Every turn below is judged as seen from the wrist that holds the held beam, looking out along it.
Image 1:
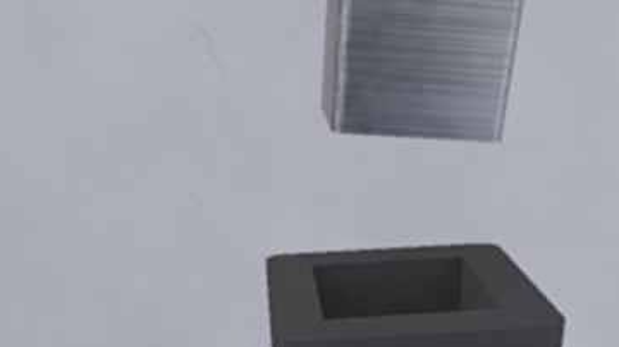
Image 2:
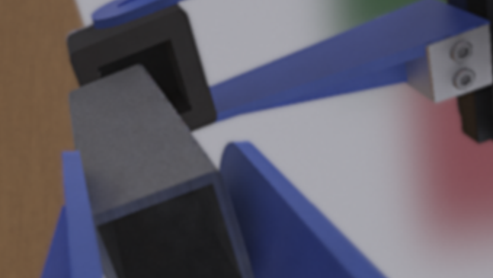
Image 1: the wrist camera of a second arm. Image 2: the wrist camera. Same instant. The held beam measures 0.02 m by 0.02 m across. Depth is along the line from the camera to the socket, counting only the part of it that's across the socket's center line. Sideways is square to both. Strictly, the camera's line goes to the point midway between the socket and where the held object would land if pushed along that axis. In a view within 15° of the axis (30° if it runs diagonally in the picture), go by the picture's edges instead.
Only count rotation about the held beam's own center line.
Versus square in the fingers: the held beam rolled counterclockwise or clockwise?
Counterclockwise
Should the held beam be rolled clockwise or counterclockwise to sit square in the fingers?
Clockwise
